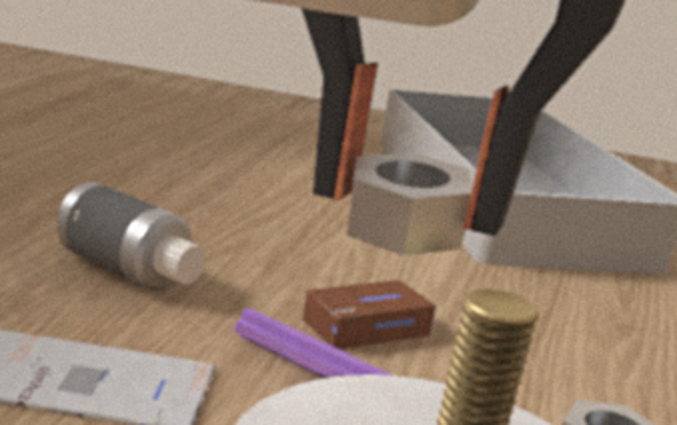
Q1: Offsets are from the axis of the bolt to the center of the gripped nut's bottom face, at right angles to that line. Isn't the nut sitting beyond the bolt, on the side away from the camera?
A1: Yes
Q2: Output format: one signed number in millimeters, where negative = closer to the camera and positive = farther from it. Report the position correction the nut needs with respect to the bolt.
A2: -18.4
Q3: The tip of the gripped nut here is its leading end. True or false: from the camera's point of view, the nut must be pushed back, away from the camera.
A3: False
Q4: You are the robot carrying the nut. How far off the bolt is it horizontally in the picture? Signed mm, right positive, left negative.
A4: -24.2 mm
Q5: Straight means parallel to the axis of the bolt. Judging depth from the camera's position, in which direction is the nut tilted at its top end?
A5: Toward the camera's position
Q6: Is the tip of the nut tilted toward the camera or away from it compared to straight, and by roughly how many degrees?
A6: Away from the camera, 4°
